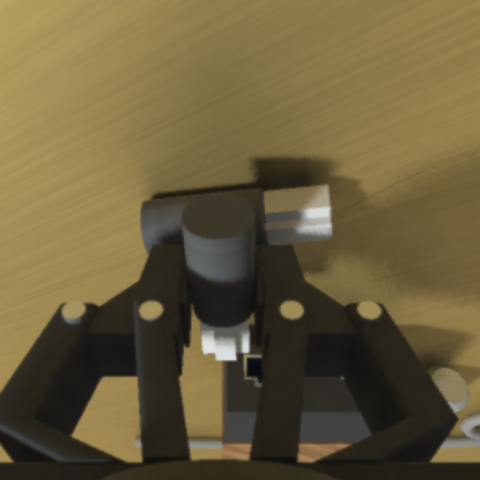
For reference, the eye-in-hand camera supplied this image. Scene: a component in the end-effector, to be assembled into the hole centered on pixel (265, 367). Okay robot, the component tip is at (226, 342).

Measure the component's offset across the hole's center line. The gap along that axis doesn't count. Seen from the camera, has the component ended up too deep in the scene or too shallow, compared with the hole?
Too shallow
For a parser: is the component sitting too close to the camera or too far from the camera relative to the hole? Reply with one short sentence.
It is too close to the camera.
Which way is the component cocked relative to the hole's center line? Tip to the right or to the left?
Right
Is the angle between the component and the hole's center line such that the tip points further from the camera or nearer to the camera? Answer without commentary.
Nearer
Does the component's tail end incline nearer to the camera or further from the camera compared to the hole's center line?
Further
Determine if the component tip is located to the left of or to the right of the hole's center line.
Left
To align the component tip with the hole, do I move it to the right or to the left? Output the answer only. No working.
Right
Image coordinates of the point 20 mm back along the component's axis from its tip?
(223, 292)
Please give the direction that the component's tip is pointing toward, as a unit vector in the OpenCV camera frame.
[0.03, 0.64, 0.77]
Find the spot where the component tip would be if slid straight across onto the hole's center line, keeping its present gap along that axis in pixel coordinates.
(274, 313)
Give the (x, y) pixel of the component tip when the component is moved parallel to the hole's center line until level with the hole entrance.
(225, 393)
